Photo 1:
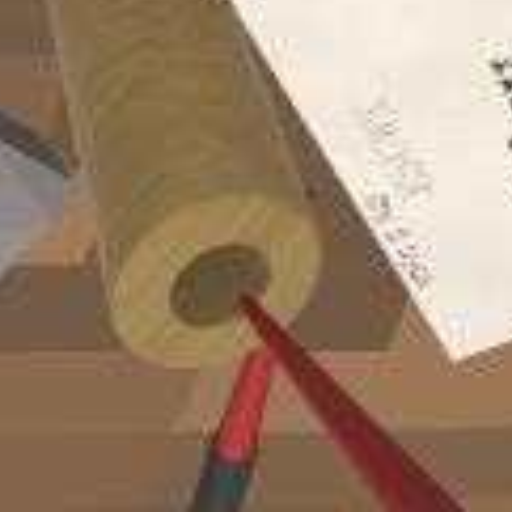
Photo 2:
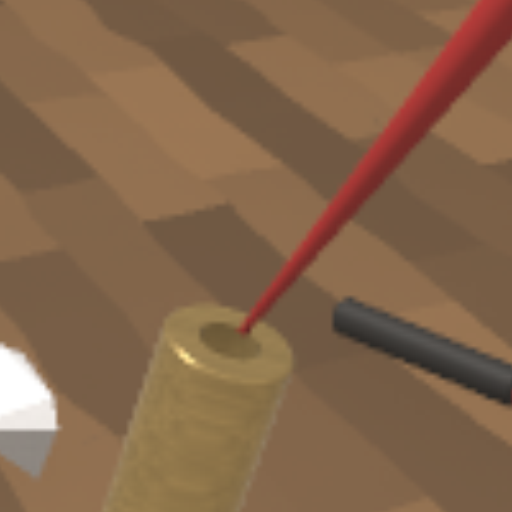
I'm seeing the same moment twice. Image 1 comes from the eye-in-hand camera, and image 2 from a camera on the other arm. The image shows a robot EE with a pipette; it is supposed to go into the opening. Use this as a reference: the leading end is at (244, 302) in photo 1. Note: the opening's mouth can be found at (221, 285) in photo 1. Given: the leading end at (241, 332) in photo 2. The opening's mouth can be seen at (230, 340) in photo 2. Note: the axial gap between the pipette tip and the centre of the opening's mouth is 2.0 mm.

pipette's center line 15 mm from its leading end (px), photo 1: (342, 417)
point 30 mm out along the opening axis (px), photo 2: (312, 106)
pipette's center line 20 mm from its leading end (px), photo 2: (347, 202)
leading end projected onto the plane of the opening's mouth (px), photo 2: (236, 347)
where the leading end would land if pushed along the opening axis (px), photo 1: (238, 282)
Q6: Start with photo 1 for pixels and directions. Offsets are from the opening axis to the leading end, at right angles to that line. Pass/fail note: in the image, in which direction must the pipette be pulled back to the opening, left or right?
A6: Left
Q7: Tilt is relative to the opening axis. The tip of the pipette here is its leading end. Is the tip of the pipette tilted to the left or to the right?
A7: The tip is tilted to the left.
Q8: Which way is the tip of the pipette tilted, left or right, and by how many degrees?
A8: Left, 14 degrees
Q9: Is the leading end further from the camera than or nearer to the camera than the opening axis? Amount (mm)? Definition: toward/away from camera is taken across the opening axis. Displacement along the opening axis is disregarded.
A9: 0.3 mm further
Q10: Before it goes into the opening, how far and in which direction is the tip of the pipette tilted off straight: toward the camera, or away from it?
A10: 11° away from the camera
